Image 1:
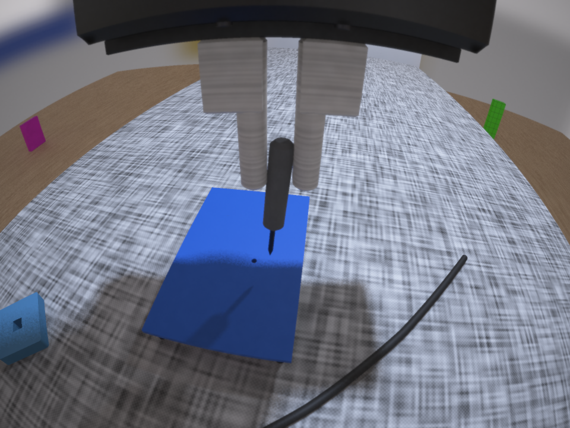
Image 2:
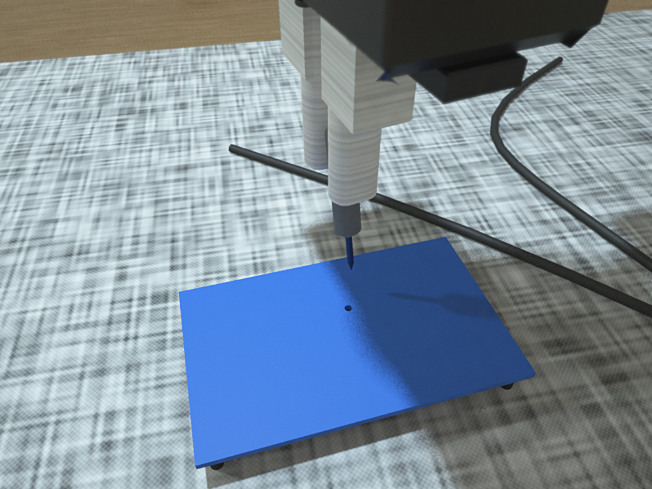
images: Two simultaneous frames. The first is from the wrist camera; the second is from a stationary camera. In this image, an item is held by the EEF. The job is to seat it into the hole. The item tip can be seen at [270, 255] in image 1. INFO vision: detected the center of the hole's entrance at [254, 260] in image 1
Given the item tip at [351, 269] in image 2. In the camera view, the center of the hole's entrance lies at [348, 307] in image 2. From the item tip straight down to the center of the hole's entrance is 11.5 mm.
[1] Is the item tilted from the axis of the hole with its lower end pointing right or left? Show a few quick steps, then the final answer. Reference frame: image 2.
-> Lower end at [351, 269]
20 mm back along its center line: [348, 231]
If it were straight, that would be at [352, 233]
The difference has a component of 4.6 px left
At about 2.61 px/mm, that's 4.6 / 2.61 = 1.8 mm
Its rear end leans asin(1.8 / 20) = 5° that way, so its lower end points right
Answer: right
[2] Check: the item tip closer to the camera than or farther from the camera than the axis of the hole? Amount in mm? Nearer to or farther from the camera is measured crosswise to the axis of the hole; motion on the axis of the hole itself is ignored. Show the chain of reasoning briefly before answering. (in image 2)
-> Image 2: lower end at [351, 269], hole at [348, 307]
Image 1: lower end at [270, 255], hole at [254, 260]
Let g be the gap along the axis, d the offset away from image 2's camera, and s the offset to the right in image 2
s ≈ 0.5 mm
In image 2 it looks 15.7 mm out along the axis: 0.63 g + 0.78 d = 15.7
In image 1 it looks 2.3 mm out along the axis: 0.64 g - 0.43 d - 0.63 s = 2.3
Solving: g = 11.4 mm, d = 10.9 mm
Answer: 10.9 mm farther
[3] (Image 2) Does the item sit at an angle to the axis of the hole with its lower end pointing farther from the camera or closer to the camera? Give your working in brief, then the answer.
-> If it were straight, the item would be seen about 43° from end-on
It's seen about 46° from end-on
Its rear end leans 46 - 43 = 3° farther from the camera, so its lower end points closer to the camera
Answer: closer
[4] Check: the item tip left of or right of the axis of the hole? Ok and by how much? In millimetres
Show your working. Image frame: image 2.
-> Lower end at [351, 269], hole at [348, 307]
Gap along the axis ≈ 11.5 mm
Pushed straight in, it lands at [350, 287]
Its miss has a component of 1.3 px right
Scale that way ≈ 2.4 px/mm
Offset = 1.3 / 2.4 = 0.5 mm
Answer: 0.5 mm right
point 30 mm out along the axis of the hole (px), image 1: [251, 222]
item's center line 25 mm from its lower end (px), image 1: [274, 218]
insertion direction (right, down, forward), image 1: [-0.03, 0.76, 0.65]
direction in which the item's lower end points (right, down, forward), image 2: [0.09, 0.75, 0.65]
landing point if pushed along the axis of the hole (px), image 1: [270, 268]
